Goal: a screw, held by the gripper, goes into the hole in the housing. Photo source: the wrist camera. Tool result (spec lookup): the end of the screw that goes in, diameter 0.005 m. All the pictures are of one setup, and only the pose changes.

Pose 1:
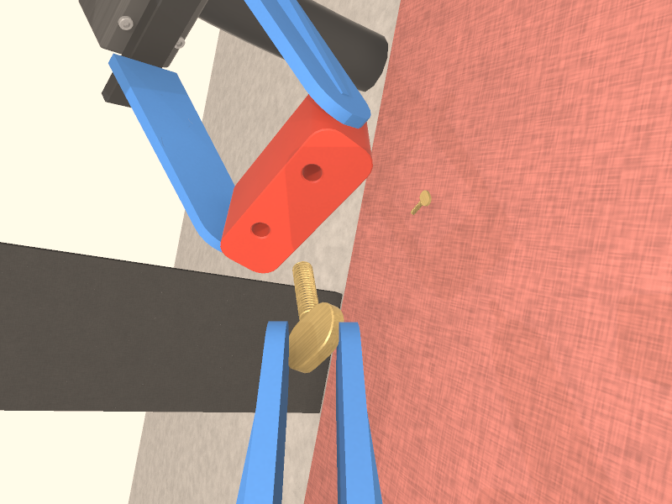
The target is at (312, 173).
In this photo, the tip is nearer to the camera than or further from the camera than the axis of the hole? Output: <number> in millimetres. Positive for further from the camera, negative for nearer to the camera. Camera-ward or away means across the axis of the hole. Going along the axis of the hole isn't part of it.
11.6
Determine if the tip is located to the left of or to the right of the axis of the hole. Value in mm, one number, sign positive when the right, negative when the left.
-1.6
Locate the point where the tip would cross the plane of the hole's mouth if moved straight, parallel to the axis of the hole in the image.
(305, 208)
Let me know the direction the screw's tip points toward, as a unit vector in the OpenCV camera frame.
[-0.16, -0.64, 0.75]

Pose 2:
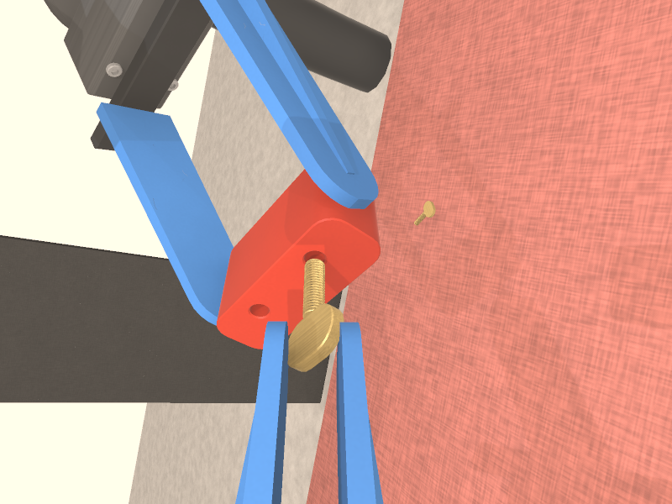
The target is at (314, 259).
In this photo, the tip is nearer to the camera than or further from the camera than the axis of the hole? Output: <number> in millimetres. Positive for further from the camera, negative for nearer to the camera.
0.0
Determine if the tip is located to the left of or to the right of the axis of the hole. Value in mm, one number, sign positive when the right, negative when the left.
0.0
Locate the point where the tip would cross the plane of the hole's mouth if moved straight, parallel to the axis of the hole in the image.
(314, 259)
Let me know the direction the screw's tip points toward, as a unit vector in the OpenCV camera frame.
[-0.02, -0.68, 0.73]

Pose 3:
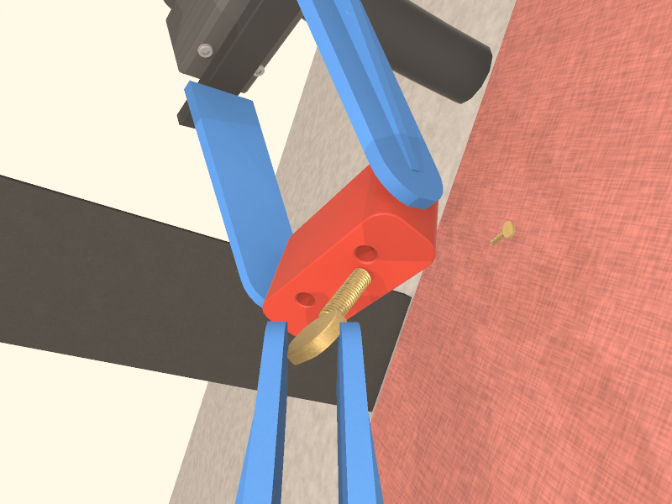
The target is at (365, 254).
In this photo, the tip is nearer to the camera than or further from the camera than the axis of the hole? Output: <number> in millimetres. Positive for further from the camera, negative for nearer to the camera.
4.3
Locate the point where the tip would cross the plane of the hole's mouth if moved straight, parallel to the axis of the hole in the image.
(364, 267)
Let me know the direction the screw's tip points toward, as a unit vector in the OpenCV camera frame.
[0.50, -0.56, 0.66]

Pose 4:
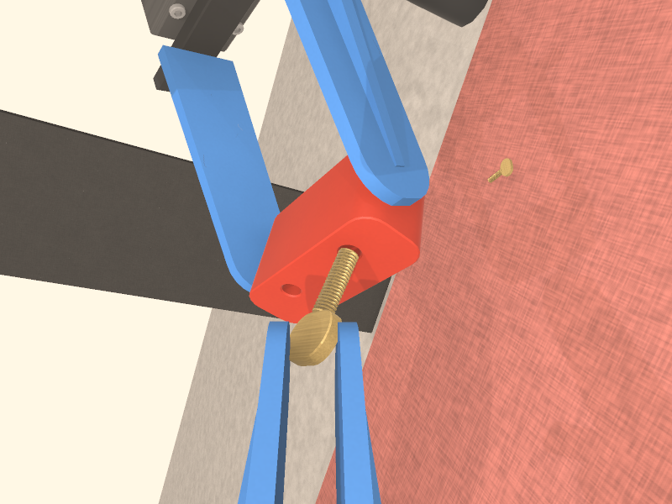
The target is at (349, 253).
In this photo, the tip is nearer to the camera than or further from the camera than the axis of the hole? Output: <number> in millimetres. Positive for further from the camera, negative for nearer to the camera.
-1.2
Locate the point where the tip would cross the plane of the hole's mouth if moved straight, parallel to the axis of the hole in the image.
(349, 250)
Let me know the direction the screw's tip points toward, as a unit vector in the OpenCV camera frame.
[0.37, -0.81, 0.45]

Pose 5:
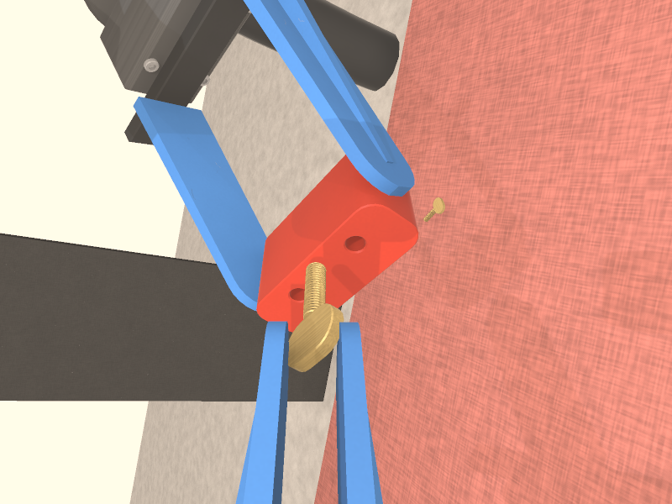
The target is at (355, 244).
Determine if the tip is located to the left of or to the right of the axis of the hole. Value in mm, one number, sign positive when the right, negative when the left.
-10.1
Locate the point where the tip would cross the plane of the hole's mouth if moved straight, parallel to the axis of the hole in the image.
(316, 245)
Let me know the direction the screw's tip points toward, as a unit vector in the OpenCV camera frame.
[0.00, -0.63, 0.77]

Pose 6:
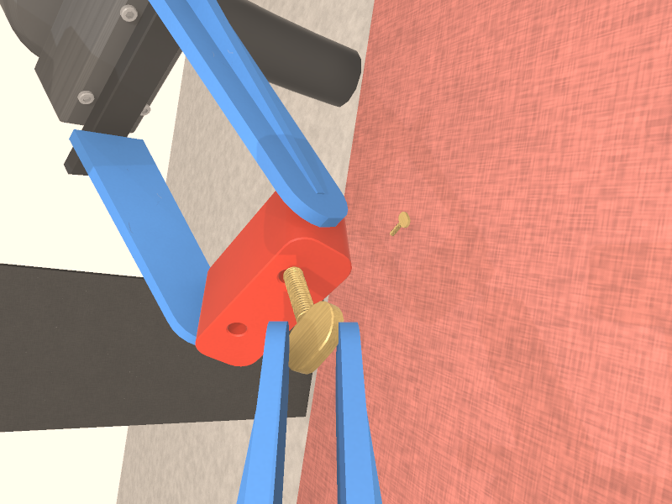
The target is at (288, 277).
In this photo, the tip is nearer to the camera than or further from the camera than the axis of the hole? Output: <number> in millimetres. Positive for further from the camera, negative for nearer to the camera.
-4.2
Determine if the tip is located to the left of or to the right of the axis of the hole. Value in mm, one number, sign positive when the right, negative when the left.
1.0
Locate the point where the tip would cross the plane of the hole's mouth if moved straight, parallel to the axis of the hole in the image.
(292, 265)
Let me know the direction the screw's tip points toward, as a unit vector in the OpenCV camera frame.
[-0.26, -0.58, 0.77]

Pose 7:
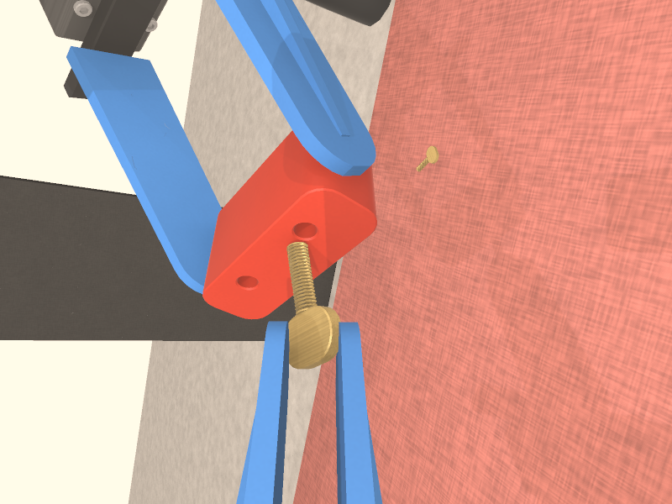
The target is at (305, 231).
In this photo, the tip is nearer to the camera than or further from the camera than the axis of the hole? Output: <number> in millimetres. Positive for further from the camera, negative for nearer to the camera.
3.8
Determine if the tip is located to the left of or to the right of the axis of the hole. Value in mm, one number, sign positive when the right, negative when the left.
-1.7
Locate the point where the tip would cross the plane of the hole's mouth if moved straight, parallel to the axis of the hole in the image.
(297, 242)
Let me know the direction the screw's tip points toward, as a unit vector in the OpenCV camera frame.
[-0.17, -0.89, 0.42]

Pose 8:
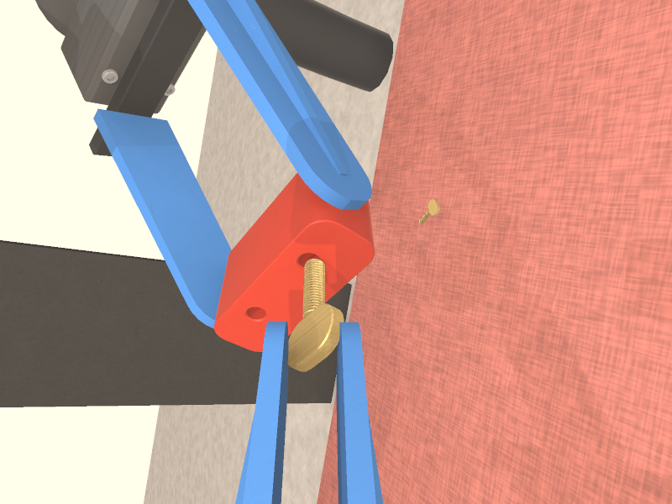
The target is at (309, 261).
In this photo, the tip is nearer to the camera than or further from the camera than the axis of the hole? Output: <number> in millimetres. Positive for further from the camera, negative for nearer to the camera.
-0.3
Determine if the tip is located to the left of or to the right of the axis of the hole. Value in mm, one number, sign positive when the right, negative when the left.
1.4
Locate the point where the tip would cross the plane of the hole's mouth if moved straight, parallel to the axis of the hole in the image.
(314, 261)
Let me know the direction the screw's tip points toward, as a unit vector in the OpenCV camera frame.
[-0.02, -0.68, 0.73]
